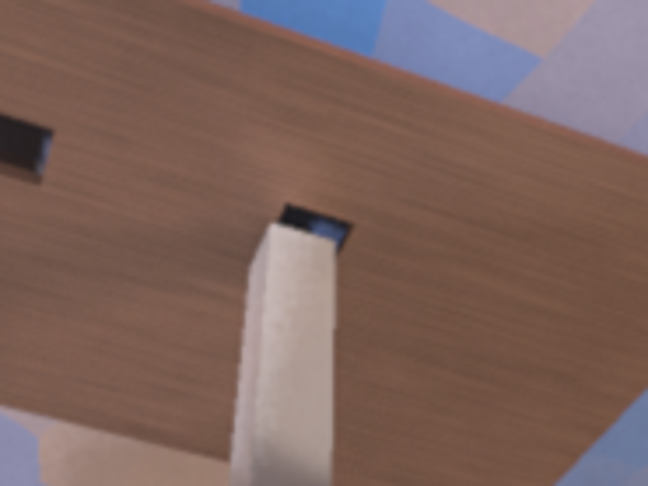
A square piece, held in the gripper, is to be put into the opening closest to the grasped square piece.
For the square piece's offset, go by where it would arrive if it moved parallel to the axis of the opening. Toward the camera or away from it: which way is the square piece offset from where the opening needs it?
Away

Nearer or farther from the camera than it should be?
farther

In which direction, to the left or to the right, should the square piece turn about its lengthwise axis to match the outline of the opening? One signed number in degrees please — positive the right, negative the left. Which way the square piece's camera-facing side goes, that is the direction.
1

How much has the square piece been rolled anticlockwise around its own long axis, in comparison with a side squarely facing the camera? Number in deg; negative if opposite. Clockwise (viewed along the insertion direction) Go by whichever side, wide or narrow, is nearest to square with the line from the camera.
-17

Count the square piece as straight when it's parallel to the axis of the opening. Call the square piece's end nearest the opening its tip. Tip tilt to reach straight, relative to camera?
2° away from the camera.
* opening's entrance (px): [308, 238]
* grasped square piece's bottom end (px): [292, 253]
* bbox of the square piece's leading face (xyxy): [250, 222, 334, 283]
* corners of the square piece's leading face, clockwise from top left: [271, 222], [334, 240], [311, 283], [250, 266]
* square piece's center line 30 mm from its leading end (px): [281, 440]
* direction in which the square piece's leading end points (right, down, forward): [0.02, -0.69, 0.72]
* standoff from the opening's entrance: 0.9 mm
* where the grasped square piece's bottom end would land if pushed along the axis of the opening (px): [292, 249]
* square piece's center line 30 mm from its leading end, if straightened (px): [278, 435]
